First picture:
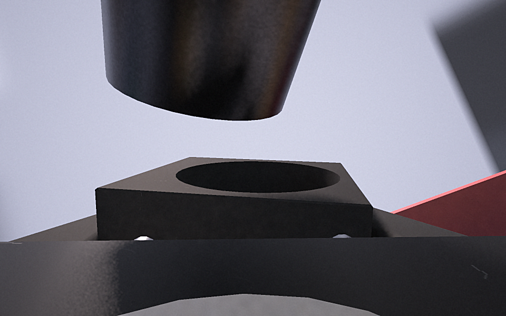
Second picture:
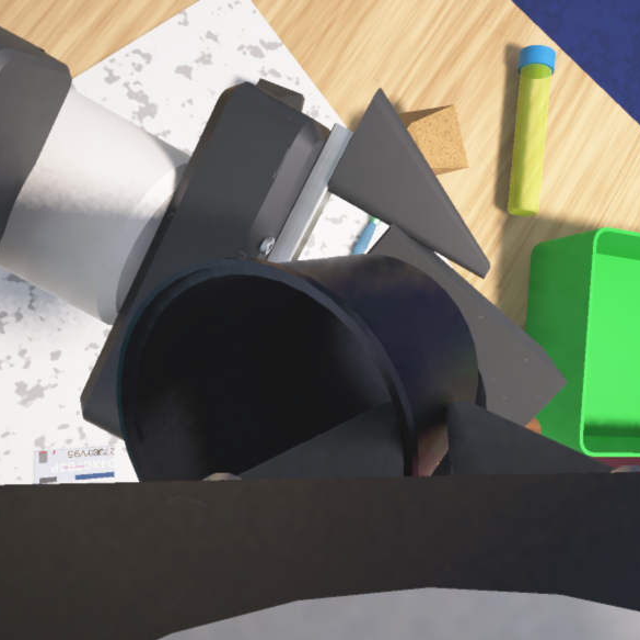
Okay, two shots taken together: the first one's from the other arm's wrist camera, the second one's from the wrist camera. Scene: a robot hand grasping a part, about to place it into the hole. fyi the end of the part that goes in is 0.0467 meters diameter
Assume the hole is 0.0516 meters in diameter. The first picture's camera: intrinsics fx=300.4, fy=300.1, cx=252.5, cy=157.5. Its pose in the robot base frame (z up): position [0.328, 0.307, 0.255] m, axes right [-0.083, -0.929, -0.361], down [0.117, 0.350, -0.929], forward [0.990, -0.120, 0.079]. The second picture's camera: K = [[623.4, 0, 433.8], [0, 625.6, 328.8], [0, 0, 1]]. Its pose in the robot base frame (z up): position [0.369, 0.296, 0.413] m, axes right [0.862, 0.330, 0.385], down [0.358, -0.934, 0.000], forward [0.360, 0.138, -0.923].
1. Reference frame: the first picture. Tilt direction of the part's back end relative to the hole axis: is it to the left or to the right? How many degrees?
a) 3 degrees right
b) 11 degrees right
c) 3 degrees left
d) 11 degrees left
b
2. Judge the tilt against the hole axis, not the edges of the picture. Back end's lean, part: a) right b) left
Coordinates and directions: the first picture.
a
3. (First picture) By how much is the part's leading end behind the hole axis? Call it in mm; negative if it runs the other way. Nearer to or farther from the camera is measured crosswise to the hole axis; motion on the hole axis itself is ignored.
-10.1
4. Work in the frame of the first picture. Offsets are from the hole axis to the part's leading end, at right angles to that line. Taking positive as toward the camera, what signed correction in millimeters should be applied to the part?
-10.1 mm
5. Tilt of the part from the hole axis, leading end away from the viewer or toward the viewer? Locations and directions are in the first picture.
away
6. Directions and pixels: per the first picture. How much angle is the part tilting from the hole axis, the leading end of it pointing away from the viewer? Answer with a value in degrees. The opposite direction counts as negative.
20
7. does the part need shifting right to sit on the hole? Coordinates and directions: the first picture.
yes
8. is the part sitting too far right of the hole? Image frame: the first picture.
no
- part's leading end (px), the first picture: (200,86)
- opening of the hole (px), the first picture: (257,172)
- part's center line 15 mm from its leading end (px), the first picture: (209,28)
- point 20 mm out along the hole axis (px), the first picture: (258,110)
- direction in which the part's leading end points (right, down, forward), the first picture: [-0.22, 0.86, 0.45]
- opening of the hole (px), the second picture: (388,407)
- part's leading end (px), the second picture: (374,363)
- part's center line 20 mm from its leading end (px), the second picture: (324,392)
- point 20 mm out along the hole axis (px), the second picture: (383,438)
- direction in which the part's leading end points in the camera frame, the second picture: [0.37, -0.22, 0.90]
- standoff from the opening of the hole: 26.1 mm
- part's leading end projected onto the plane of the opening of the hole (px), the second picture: (382,334)
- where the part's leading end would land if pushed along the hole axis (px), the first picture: (201,179)
